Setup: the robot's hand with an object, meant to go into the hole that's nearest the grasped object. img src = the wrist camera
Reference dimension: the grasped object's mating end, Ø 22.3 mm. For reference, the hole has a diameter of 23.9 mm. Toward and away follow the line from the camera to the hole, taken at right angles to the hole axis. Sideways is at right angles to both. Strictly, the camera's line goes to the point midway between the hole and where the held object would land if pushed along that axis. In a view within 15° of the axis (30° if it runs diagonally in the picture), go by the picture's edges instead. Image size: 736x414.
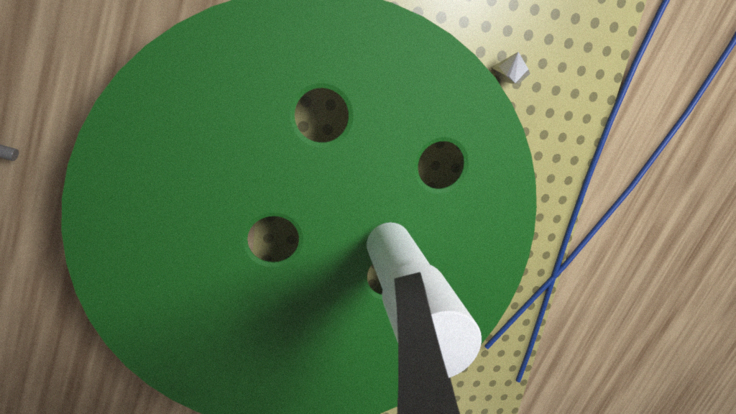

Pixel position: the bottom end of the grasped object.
(388,243)

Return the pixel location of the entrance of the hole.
(390,276)

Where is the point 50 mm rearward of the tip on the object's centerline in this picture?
(415,295)

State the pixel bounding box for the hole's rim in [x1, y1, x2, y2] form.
[367, 255, 412, 296]

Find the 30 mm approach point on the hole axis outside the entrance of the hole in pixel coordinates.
(406,307)

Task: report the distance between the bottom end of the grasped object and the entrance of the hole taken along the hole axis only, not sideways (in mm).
1.3 mm

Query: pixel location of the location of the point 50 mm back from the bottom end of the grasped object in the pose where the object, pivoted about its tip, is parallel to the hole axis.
(420,294)

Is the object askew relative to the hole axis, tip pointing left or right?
Right

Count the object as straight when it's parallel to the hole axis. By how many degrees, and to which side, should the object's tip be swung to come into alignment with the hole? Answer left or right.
2 degrees, left

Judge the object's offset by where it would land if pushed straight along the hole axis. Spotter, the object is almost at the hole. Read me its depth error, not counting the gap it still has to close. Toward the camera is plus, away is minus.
+17.5 mm
